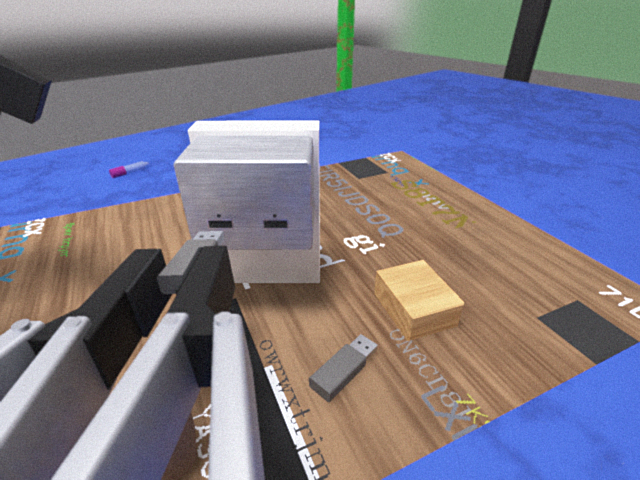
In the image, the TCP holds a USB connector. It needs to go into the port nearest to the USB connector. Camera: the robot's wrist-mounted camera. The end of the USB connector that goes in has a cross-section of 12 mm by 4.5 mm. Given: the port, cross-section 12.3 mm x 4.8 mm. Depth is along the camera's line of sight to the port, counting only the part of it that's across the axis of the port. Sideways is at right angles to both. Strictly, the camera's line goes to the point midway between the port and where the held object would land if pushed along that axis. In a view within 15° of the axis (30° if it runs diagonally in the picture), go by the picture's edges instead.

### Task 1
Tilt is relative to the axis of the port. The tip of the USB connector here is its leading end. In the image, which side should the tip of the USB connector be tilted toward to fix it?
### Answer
Left

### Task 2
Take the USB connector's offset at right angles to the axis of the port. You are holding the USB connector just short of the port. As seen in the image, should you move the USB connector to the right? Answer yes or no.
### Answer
Yes

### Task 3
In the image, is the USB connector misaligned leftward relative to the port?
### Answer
Yes

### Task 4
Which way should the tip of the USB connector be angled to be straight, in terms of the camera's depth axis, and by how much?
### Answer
Toward the camera, 4.6°

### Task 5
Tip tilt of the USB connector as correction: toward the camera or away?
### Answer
As correction, the tip should be tilted 4.6° toward the camera.

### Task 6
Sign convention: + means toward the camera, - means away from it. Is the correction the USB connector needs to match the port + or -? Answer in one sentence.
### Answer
The correction is -.

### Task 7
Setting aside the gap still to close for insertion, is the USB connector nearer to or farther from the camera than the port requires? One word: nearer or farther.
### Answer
nearer
